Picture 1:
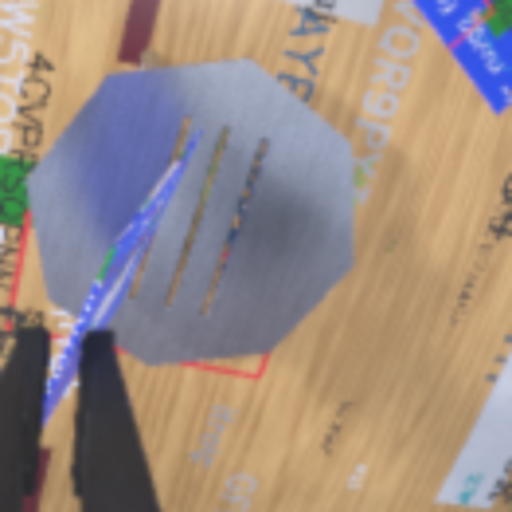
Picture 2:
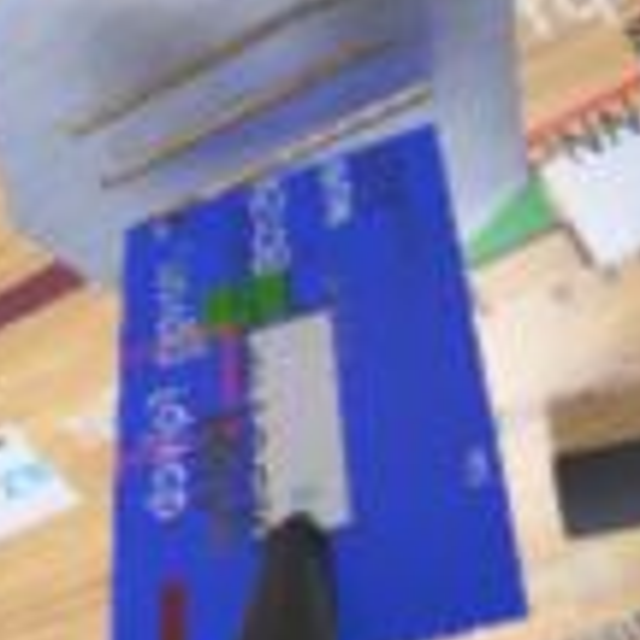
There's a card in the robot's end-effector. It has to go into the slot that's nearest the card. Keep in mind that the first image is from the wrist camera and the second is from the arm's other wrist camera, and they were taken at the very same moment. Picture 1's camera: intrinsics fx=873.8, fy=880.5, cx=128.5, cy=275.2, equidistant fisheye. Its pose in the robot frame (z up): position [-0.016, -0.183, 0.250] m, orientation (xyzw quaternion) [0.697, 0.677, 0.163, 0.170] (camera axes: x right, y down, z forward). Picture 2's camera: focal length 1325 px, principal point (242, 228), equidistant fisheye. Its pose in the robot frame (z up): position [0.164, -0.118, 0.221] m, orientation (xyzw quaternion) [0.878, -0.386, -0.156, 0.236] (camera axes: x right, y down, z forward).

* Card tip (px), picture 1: (158, 219)
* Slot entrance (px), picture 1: (158, 213)
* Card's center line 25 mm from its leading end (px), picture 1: (136, 252)
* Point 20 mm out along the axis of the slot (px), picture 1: (161, 245)
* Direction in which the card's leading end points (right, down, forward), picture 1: [0.24, -0.37, 0.90]
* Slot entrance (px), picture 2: (277, 162)
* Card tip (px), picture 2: (275, 177)
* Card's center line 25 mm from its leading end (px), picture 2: (284, 293)
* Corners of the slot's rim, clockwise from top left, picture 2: (139, 224), (420, 87), (425, 95), (144, 232)
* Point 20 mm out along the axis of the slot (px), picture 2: (267, 227)
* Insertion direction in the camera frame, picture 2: [0.09, -0.53, 0.84]
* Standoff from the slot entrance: 4.5 mm
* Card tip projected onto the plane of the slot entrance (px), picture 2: (277, 163)
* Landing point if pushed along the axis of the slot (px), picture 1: (157, 212)
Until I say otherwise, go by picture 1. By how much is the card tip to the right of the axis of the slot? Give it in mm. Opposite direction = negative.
-0.3
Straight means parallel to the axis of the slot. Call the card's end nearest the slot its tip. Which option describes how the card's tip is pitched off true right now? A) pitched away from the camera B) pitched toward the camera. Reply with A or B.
A
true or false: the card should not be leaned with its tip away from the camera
true
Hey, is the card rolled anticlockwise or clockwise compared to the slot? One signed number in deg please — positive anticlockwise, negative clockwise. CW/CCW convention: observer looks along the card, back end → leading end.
-8
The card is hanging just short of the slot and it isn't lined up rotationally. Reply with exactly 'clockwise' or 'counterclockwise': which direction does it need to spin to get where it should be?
counterclockwise
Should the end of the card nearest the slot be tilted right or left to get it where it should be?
left
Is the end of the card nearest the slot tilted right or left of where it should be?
right
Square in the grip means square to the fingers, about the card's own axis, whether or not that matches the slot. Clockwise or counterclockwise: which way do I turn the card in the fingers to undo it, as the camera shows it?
counterclockwise
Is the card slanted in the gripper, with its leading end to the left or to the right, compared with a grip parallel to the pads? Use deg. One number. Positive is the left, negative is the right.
-14
